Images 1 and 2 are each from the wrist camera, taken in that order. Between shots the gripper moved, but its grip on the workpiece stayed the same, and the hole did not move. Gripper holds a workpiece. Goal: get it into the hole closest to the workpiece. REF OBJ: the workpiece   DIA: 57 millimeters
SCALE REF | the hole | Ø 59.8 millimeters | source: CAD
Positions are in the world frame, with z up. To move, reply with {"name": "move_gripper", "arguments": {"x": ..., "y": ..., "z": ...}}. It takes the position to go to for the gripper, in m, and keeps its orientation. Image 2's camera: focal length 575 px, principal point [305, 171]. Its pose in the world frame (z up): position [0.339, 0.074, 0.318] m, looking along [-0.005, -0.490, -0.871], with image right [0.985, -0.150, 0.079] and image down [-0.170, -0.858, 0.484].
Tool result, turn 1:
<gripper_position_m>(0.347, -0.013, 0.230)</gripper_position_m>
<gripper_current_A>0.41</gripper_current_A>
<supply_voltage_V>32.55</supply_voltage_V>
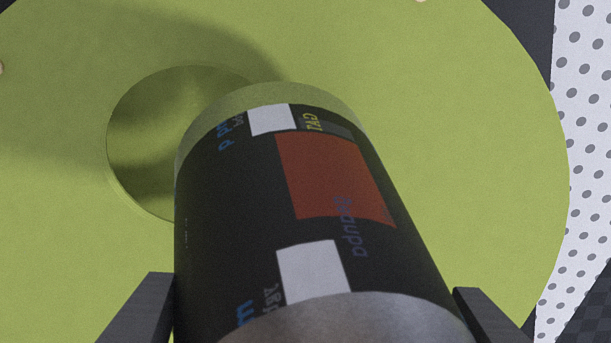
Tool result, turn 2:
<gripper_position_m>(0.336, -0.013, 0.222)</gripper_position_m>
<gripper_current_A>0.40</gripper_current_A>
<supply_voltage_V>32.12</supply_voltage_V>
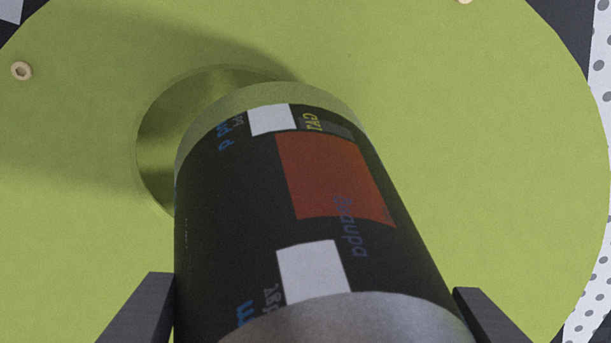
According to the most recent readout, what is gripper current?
0.40 A

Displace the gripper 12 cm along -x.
{"name": "move_gripper", "arguments": {"x": 0.216, "y": -0.013, "z": 0.222}}

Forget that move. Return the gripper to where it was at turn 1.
{"name": "move_gripper", "arguments": {"x": 0.347, "y": -0.013, "z": 0.230}}
